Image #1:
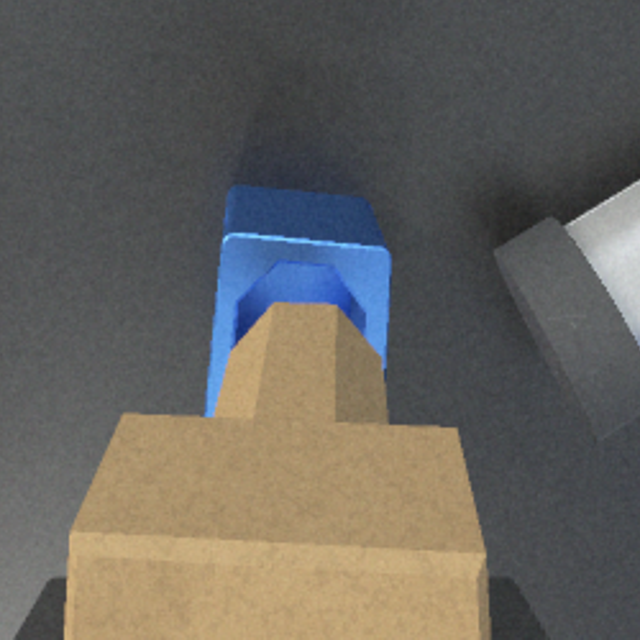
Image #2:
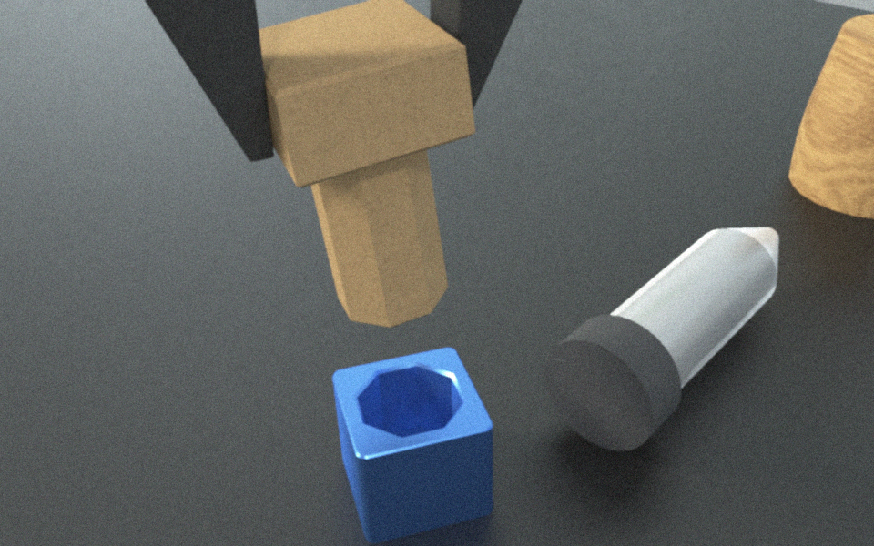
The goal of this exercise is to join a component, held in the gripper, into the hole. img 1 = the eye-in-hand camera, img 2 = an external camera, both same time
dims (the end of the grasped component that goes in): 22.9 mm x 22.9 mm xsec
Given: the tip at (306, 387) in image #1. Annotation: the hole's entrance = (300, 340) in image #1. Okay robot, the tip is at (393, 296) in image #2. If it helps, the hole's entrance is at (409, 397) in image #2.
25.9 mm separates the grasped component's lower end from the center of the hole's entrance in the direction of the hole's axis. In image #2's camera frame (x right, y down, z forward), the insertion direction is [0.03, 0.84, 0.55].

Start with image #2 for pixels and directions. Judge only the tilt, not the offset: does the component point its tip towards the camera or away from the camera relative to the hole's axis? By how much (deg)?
1° away
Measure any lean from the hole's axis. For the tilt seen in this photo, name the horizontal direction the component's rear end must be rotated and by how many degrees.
Right, 6°
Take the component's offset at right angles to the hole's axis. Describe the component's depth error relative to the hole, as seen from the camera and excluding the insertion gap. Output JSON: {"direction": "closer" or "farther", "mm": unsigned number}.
{"direction": "farther", "mm": 5}
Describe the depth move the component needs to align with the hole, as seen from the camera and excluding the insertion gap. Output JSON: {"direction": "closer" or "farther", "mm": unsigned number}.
{"direction": "closer", "mm": 5}
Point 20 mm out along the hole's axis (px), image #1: (307, 406)
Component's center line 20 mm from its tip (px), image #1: (299, 477)
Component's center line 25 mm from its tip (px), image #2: (374, 201)
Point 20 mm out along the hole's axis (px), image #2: (405, 329)
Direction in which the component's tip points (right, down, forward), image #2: [0.13, 0.81, 0.57]
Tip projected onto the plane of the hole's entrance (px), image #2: (400, 385)
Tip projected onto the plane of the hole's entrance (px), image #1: (297, 306)
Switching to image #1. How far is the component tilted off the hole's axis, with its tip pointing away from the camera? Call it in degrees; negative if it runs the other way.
+1
